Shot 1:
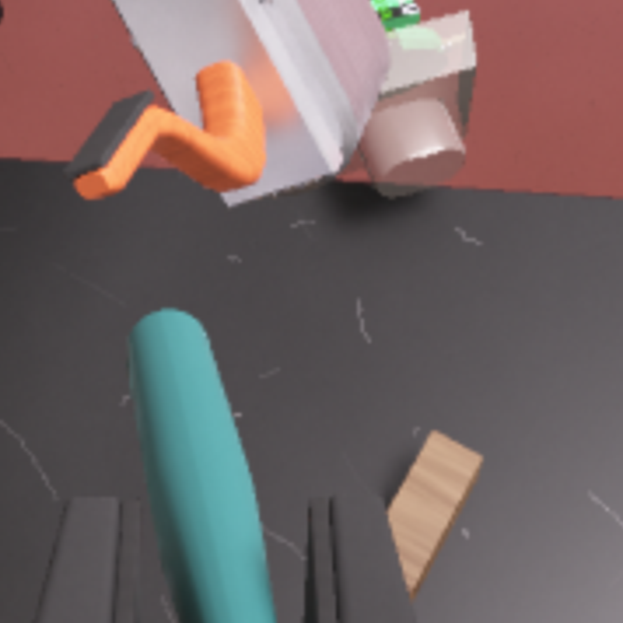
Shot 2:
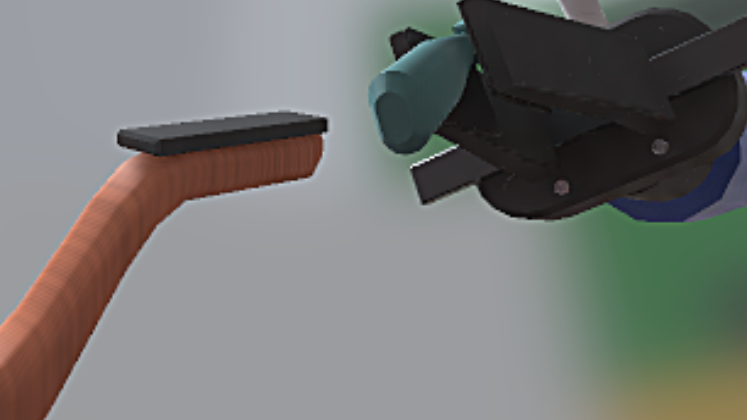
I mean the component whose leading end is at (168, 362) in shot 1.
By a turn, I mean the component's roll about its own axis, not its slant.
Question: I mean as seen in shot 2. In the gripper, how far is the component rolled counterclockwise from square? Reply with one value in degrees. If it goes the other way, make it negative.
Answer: -10.9

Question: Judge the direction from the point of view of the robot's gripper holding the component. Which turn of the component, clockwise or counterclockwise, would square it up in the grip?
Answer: Clockwise

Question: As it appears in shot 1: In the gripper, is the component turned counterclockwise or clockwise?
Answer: Counterclockwise

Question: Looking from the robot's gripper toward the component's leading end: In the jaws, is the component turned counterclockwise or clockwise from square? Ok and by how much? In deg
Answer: 10.9° counterclockwise

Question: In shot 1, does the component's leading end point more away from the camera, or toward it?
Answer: Away
